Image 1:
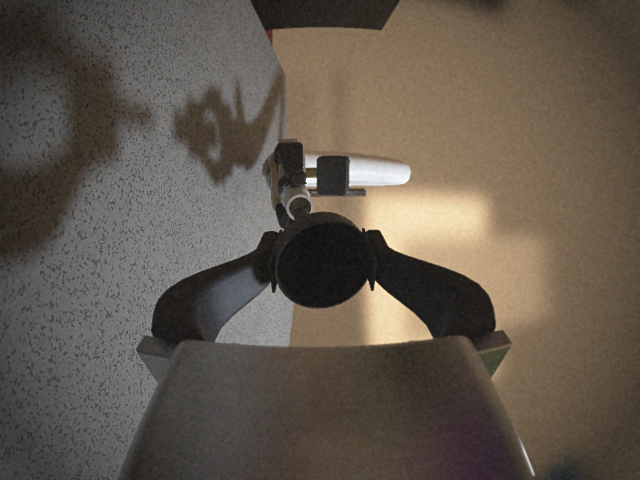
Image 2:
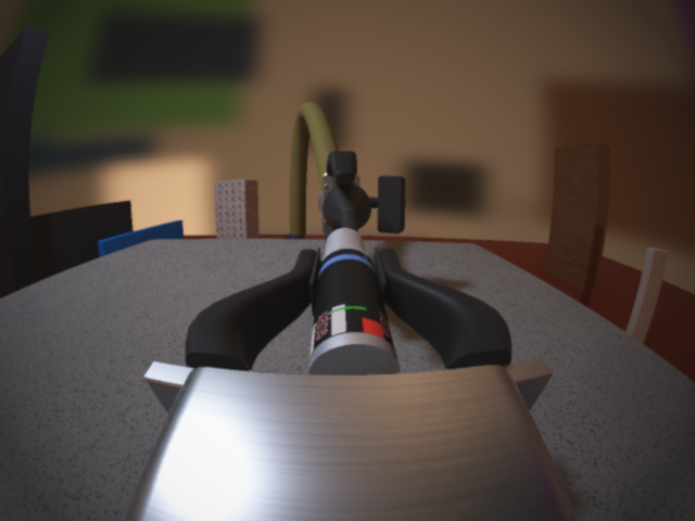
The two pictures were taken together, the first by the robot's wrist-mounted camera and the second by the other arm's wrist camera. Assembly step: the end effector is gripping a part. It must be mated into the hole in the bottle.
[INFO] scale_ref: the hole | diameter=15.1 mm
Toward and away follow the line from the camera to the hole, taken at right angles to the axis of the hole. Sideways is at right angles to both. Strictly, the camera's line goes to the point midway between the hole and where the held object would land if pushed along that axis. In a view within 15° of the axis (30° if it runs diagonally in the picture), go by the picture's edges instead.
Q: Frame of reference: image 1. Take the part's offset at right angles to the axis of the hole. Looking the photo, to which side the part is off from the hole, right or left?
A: Left

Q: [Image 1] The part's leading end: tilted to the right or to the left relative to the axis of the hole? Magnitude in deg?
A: 0.5° left

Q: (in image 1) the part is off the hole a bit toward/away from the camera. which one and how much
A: toward, 4.7 mm

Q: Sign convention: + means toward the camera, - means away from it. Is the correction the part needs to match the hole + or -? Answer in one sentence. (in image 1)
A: The correction is -.
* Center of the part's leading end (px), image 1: (300, 214)
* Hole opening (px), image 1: (300, 207)
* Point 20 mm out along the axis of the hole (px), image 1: (304, 217)
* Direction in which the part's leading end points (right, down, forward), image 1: [-0.21, -0.40, 0.89]
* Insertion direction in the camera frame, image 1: [-0.21, -0.40, 0.89]
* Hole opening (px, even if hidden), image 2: (344, 246)
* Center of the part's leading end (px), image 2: (350, 234)
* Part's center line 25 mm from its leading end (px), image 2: (348, 220)
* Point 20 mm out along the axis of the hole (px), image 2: (343, 232)
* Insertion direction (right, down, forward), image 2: [0.04, 0.43, -0.90]
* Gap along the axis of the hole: 25.0 mm
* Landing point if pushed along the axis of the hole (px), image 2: (352, 251)
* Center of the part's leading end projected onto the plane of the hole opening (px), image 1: (295, 202)
